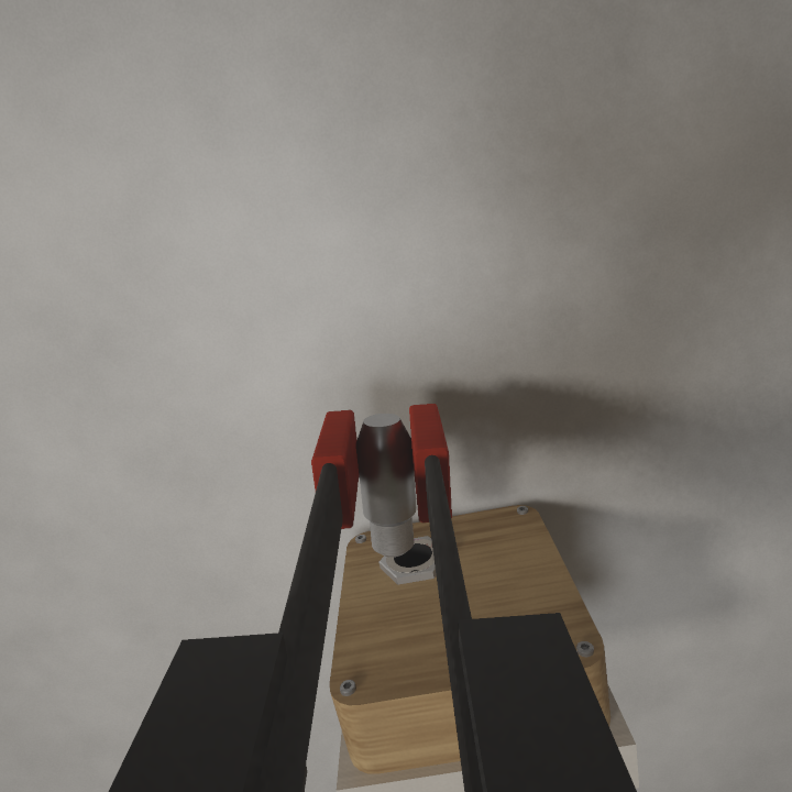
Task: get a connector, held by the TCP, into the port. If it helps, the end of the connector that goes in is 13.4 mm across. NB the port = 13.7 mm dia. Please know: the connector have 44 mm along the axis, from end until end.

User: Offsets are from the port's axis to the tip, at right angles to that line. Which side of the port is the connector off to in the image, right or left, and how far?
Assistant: Left, 5.9 mm

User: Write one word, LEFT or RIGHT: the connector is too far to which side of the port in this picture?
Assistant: LEFT

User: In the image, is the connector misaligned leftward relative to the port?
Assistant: Yes

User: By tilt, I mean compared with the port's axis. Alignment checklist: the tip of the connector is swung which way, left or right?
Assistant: left

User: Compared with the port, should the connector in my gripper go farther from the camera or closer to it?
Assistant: It should go farther from the camera.

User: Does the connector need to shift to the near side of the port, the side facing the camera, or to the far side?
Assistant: far
